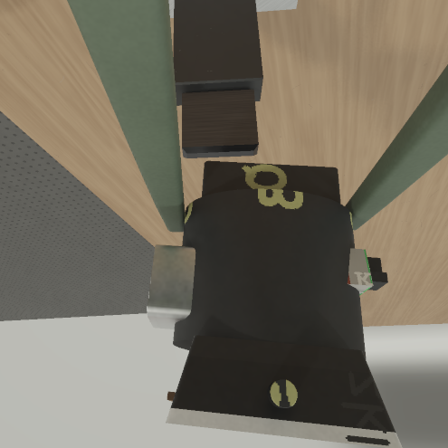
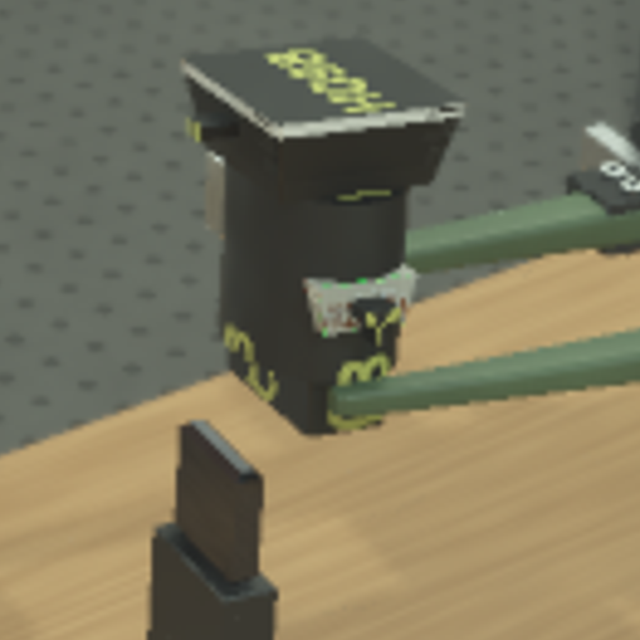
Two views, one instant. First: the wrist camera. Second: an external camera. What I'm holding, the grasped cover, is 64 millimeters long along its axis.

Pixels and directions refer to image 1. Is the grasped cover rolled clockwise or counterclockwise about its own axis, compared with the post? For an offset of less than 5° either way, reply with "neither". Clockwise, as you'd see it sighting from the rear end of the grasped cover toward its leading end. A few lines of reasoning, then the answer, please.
Across its leading end, its midline runs from (203, 175) to (330, 182)
Matched to the post, that would run from (204, 177) to (330, 181)
So it's rolled about 2° clockwise
=> neither
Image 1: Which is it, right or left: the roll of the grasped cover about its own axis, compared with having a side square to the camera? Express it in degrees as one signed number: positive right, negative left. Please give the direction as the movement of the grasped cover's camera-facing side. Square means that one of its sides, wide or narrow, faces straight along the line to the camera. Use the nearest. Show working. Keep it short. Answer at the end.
Across its leading end, its midline runs from (203, 175) to (330, 182)
Square to the camera, that would run from (204, 180) to (331, 178)
So it's rolled about 8° right
=> 8
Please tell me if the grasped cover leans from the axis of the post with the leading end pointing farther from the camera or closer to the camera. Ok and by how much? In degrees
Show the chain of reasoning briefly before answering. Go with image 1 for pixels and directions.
If it were straight, the grasped cover would be seen about 62° from end-on
It's seen about 60° from end-on
Its rear end leans 62 - 60 = 2° closer to the camera, so its leading end points farther from the camera
=> farther, 2°
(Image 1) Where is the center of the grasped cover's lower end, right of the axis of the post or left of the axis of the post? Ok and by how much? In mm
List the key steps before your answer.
Leading end at (266, 179), post at (220, 154)
Gap along the axis ≈ 15.3 mm
Pushed straight on, it lands at (262, 134)
Its miss has a component of 43.1 px right
Scale that way ≈ 3.25 px/mm
Offset = 43.1 / 3.25 = 13.3 mm
=> right, 13.3 mm
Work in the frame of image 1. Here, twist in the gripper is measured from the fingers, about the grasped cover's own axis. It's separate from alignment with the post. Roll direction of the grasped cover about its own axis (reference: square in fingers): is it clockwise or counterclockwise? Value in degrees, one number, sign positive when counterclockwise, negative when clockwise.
0
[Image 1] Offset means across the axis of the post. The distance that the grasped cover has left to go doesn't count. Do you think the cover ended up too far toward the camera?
Yes
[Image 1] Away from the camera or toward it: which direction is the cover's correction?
Away from the camera.
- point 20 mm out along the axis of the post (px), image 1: (222, 210)
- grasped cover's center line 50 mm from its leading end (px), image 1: (266, 365)
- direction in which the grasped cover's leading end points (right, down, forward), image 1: [0.10, -0.89, 0.44]
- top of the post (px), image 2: (221, 445)
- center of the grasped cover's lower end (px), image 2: (303, 396)
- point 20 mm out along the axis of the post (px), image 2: (227, 355)
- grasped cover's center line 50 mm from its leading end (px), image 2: (317, 149)
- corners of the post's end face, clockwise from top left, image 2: (190, 421), (203, 418), (254, 469), (240, 472)
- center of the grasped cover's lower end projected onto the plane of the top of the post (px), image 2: (298, 465)
